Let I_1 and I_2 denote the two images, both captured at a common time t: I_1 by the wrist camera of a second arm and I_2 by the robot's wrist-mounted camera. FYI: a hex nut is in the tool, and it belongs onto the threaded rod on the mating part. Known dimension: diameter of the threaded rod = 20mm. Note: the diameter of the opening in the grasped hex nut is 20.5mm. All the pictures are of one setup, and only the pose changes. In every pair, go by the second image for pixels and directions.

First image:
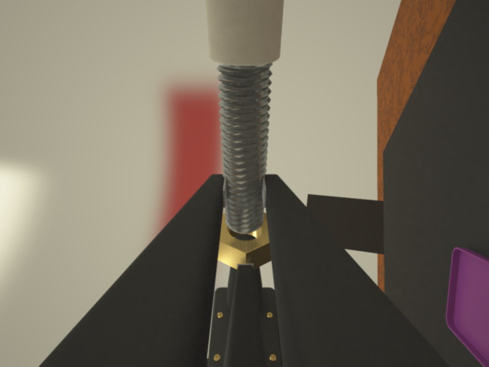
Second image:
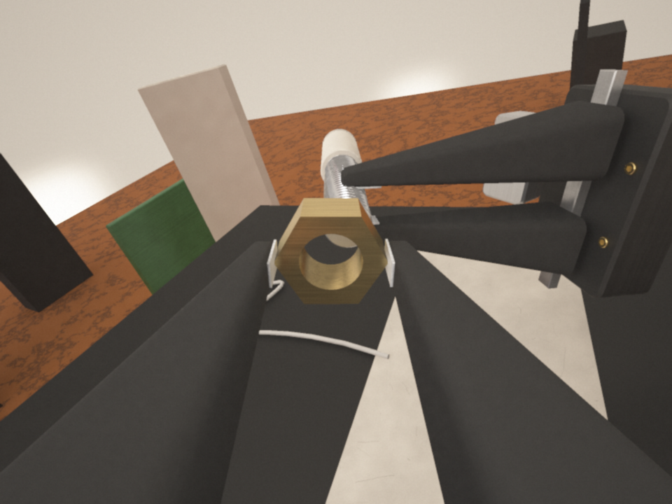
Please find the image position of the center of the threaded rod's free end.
[347, 226]
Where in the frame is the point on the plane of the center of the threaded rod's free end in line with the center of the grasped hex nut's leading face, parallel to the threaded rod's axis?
[331, 227]
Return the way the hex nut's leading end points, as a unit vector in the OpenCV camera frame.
[-0.01, -0.46, 0.89]

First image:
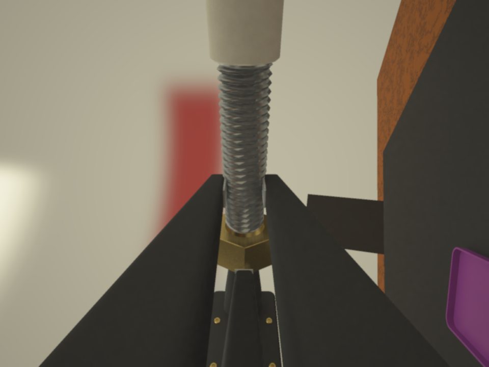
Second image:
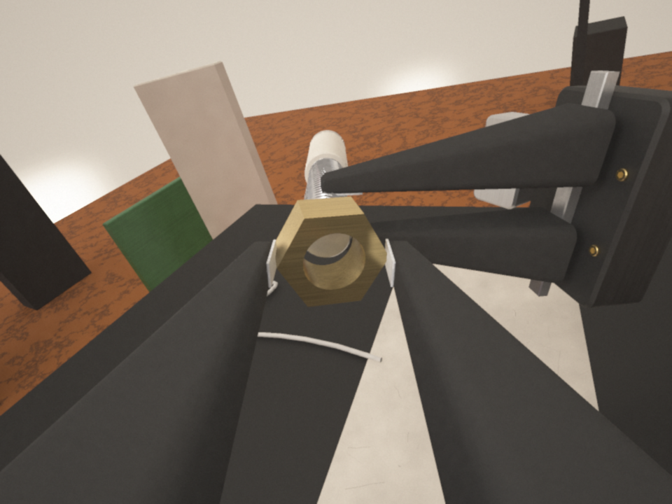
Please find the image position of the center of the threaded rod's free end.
[325, 235]
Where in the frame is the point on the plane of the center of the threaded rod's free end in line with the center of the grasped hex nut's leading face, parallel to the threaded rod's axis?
[325, 235]
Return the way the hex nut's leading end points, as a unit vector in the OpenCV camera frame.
[-0.21, -0.45, 0.87]
